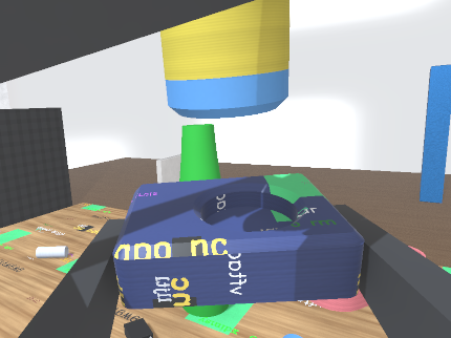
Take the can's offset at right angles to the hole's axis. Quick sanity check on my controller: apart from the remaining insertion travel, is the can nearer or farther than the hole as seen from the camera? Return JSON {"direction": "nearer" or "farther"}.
{"direction": "nearer"}
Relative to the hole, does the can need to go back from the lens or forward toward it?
Back from the lens, 14.2 mm.
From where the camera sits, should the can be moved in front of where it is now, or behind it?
behind
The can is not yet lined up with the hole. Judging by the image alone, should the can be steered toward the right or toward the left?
Toward the right
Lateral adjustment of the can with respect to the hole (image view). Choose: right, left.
Right
